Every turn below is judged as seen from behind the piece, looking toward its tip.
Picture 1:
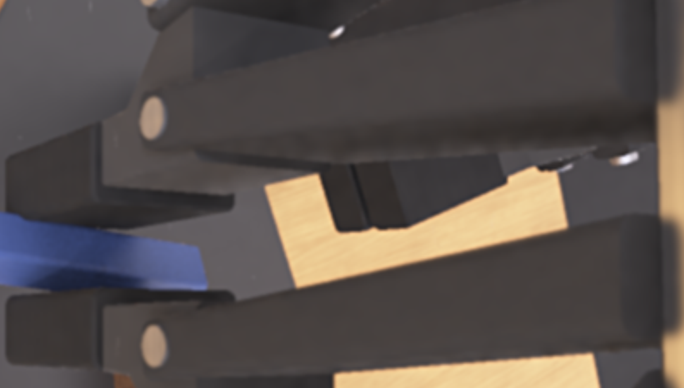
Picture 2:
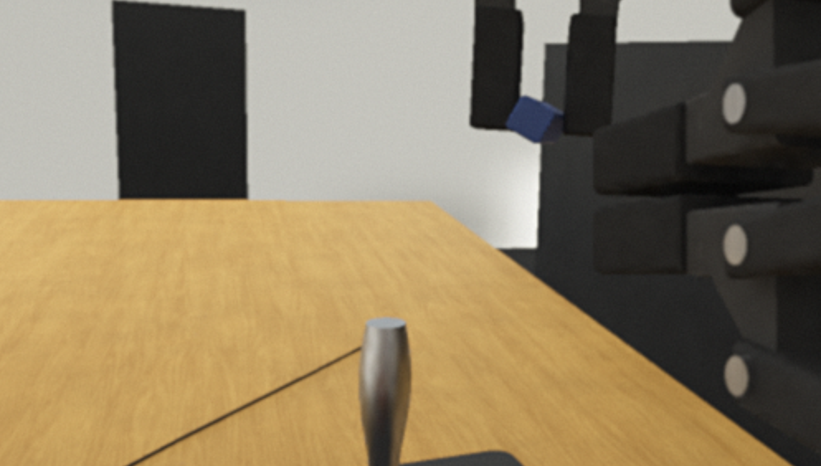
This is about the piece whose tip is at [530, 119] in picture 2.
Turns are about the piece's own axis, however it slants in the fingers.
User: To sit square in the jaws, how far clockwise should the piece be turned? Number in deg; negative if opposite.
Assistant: 27.1
